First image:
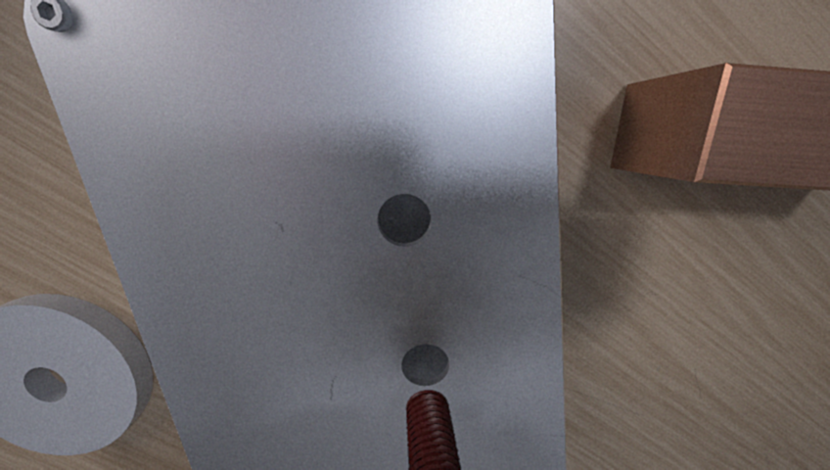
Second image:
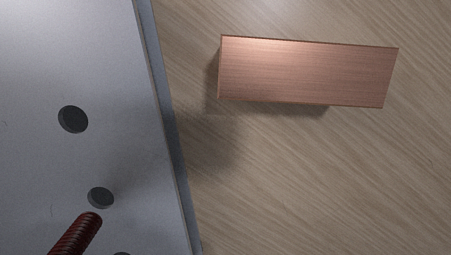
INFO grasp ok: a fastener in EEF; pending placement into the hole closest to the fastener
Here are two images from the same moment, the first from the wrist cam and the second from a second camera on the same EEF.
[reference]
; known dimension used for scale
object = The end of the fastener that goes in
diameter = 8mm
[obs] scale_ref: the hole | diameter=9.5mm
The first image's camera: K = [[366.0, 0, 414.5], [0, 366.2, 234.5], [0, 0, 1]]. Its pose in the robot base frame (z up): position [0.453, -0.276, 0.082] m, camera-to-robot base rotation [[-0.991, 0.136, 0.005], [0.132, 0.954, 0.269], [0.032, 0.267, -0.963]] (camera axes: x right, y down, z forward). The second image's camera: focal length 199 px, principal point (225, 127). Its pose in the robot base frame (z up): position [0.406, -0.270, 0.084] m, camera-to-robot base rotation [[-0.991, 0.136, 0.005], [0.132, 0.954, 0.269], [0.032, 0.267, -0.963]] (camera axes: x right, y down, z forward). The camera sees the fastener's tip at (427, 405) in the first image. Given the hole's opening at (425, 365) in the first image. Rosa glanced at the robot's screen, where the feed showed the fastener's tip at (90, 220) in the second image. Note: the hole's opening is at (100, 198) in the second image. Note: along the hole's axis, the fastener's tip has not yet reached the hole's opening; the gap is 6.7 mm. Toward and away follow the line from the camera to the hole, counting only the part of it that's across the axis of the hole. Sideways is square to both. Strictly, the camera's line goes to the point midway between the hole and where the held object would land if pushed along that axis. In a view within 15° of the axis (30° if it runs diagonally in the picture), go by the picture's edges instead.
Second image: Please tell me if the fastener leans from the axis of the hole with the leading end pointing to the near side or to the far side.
Near side
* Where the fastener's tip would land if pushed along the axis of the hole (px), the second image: (102, 207)
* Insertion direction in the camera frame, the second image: [-0.03, -0.27, 0.96]
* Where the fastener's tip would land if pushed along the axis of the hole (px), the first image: (424, 381)
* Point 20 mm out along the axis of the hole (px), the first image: (433, 450)
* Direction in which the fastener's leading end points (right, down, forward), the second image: [-0.06, -0.34, 0.94]
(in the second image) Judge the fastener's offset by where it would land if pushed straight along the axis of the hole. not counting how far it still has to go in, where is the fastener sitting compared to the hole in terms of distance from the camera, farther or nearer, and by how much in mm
farther, 3 mm
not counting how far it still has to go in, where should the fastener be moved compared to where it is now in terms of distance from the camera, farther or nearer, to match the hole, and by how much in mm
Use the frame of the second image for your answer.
nearer, 3 mm
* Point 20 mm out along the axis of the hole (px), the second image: (57, 244)
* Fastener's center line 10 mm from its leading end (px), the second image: (70, 247)
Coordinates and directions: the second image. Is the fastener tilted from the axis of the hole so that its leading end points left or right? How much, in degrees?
4 degrees left
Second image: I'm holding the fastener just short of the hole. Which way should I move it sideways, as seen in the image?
Left.
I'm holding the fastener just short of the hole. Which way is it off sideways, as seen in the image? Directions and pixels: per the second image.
Right.
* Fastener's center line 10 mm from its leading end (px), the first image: (433, 455)
